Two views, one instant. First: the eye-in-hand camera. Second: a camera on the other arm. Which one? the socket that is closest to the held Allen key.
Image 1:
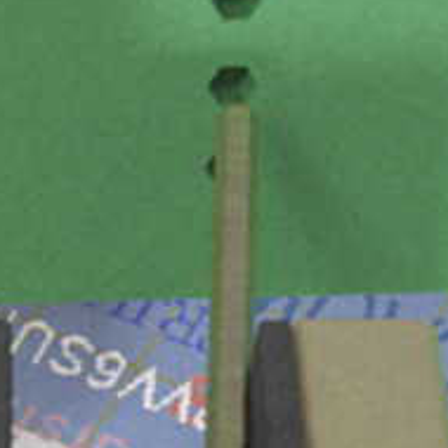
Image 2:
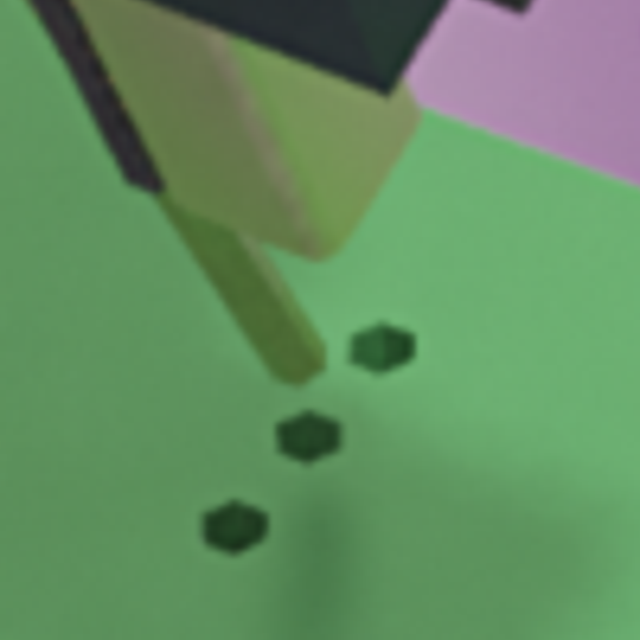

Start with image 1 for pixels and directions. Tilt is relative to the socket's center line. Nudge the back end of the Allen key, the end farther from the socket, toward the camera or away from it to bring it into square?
Toward the camera
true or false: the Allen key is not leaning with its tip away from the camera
true
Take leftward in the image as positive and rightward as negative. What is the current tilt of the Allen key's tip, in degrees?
-10°
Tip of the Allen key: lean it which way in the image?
Left
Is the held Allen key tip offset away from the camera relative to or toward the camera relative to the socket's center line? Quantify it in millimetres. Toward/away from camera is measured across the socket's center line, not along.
0.1 mm toward
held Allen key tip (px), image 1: [237, 115]
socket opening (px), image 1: [232, 86]
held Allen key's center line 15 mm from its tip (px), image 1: [233, 278]
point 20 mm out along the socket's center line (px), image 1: [263, 224]
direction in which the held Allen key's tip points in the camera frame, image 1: [0.09, -0.82, 0.57]
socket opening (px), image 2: [308, 437]
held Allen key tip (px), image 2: [300, 363]
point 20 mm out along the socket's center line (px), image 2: [279, 138]
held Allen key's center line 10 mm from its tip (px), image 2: [232, 258]
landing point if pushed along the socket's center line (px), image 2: [307, 434]
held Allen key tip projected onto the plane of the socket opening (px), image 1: [230, 84]
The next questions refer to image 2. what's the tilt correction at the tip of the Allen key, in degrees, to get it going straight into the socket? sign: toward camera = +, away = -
+12°
